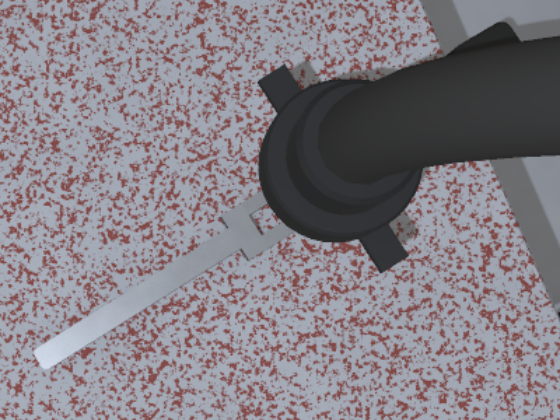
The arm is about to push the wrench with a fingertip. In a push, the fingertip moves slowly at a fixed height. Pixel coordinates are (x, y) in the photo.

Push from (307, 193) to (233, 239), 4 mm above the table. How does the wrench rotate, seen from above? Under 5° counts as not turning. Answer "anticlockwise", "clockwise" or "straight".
straight
